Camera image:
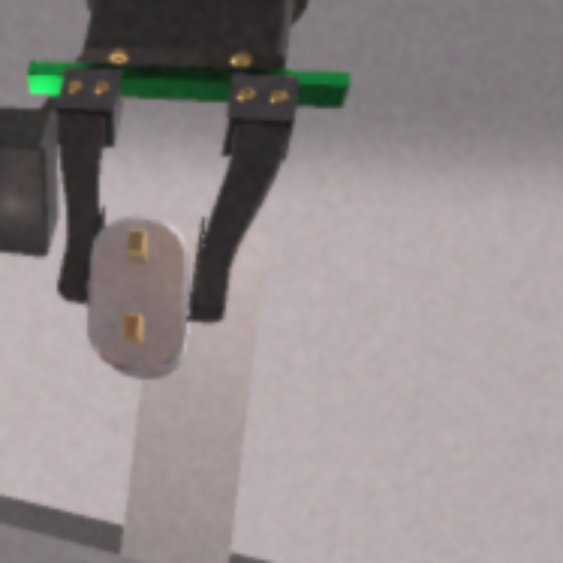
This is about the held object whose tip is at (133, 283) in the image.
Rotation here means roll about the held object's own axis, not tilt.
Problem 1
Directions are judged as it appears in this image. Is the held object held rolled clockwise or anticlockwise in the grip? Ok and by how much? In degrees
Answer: Anticlockwise, 5°
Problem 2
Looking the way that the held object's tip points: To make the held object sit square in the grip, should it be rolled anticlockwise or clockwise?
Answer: Anticlockwise
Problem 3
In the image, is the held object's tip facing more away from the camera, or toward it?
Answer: Toward
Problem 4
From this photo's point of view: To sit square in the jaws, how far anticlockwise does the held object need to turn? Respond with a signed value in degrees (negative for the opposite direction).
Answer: -5
